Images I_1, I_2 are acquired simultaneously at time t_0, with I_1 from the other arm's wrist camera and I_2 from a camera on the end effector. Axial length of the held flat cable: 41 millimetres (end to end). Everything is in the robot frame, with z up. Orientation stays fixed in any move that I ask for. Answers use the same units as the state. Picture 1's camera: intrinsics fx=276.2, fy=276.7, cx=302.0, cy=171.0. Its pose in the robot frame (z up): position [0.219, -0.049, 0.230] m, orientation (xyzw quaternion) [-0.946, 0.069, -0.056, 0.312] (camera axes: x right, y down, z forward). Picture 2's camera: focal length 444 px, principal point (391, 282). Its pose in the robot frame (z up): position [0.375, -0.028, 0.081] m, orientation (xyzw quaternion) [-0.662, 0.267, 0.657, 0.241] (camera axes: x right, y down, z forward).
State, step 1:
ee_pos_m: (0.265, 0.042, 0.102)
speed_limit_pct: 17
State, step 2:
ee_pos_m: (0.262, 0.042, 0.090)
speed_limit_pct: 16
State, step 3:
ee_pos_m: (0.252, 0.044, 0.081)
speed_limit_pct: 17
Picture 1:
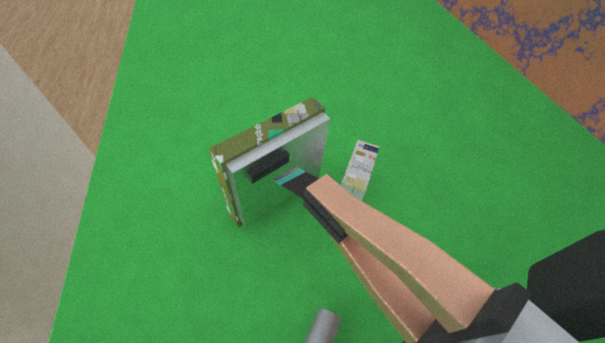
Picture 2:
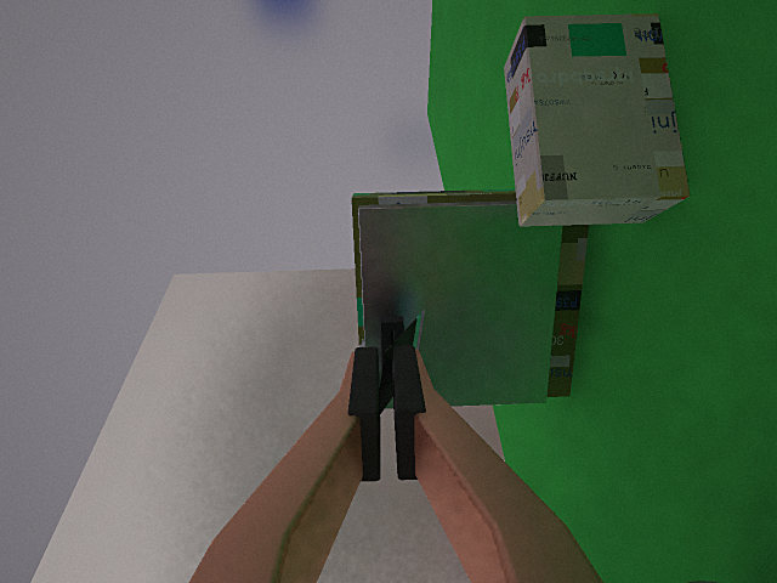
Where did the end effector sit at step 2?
(0.262, 0.042, 0.090)

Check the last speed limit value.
17%

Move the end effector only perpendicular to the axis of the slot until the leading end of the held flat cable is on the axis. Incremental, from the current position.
(-0.009, -0.005, 0.010)
